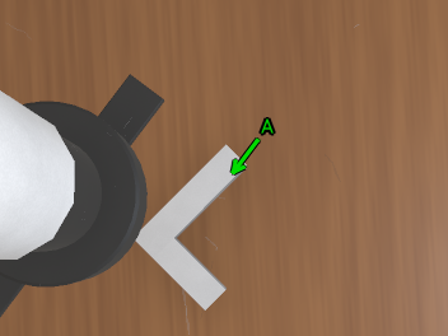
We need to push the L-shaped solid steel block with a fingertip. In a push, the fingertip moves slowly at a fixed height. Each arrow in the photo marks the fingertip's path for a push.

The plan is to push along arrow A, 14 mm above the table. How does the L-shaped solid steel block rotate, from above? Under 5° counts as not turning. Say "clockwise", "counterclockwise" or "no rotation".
no rotation
